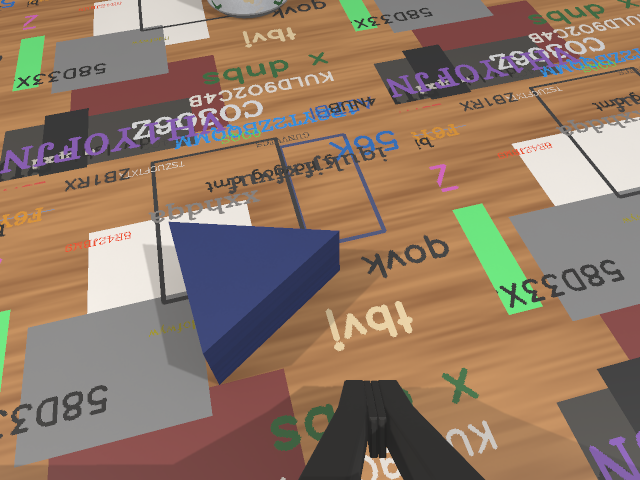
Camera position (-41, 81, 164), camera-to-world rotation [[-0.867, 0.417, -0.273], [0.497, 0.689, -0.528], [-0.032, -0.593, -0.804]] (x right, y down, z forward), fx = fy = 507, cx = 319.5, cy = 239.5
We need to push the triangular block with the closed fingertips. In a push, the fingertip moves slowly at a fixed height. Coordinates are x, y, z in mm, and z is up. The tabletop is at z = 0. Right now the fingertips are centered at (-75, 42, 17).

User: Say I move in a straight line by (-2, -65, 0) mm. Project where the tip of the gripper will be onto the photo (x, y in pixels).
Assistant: (278, 242)

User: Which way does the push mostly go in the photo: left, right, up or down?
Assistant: up

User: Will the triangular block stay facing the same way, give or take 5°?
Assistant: No.

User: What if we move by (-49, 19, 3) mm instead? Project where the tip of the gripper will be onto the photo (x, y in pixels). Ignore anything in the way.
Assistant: (543, 365)

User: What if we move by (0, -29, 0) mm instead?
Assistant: (321, 321)
